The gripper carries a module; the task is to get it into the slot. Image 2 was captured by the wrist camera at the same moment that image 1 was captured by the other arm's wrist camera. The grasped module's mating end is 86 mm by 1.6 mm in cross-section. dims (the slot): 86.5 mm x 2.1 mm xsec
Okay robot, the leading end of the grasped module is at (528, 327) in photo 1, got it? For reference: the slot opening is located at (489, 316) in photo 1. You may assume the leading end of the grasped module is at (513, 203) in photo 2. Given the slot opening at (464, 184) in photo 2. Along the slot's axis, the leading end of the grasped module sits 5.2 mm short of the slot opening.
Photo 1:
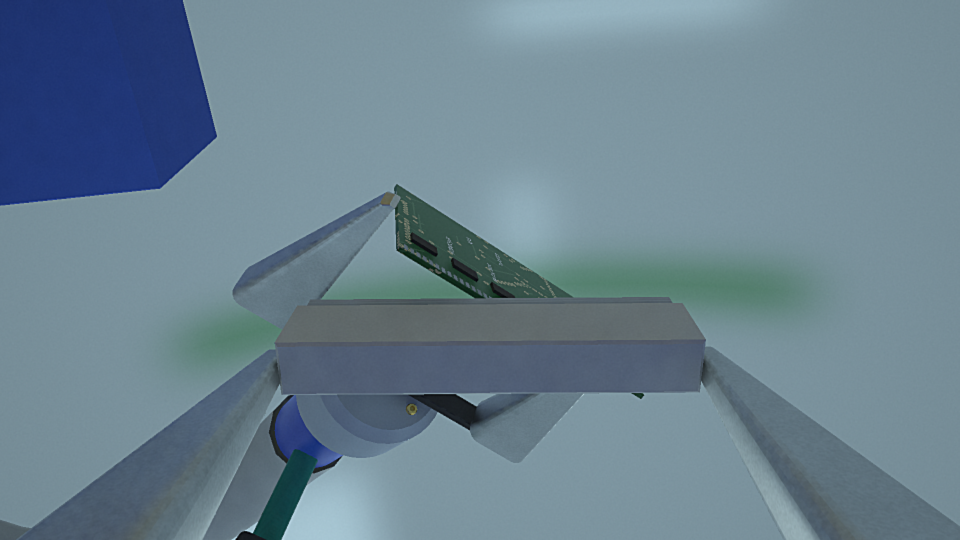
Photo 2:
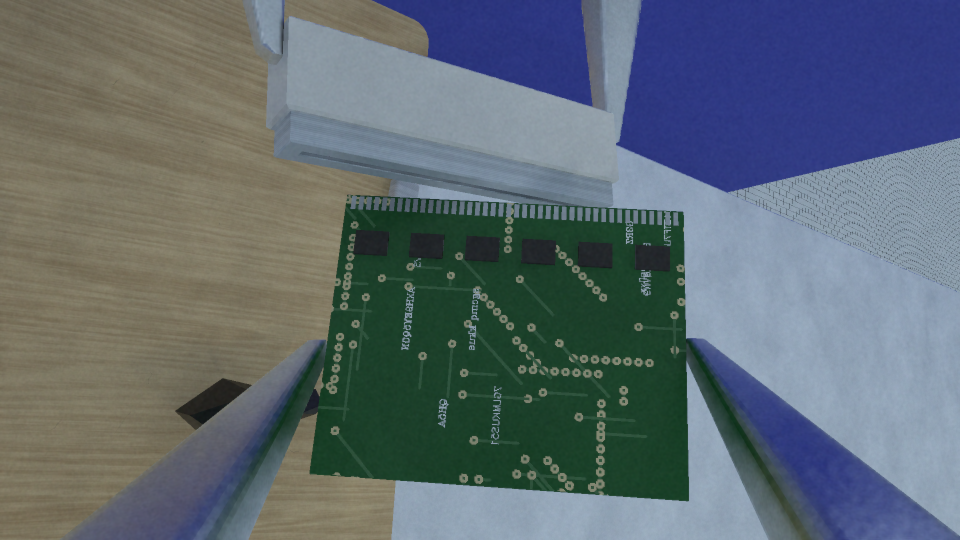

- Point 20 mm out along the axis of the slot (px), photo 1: (489, 287)
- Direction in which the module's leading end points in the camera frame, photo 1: [0.12, 0.35, -0.93]
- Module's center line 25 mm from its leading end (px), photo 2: (507, 297)
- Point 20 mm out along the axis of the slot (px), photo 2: (466, 260)
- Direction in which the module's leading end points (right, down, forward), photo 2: [0.07, -0.95, 0.30]
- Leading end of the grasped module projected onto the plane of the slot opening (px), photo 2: (512, 184)
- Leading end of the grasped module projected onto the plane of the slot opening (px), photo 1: (529, 336)

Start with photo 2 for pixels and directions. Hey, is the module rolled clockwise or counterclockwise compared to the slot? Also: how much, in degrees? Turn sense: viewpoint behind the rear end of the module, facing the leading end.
Counterclockwise, 36.0°

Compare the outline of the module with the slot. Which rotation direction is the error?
Counterclockwise

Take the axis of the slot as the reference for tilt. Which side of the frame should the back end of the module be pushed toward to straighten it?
Right

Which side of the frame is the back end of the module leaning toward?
Left

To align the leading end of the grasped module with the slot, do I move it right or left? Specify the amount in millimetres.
Left, 12.4 mm

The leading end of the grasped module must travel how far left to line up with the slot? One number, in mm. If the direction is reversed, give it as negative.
12.4

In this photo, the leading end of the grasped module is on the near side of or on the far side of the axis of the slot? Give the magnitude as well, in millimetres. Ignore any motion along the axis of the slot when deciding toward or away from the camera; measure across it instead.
Far side, 1.4 mm

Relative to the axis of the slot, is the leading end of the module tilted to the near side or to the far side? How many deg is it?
Far side, 4.8°

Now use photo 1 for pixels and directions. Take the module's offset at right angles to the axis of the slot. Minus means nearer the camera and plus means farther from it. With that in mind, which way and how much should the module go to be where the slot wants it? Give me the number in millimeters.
-6.8 mm
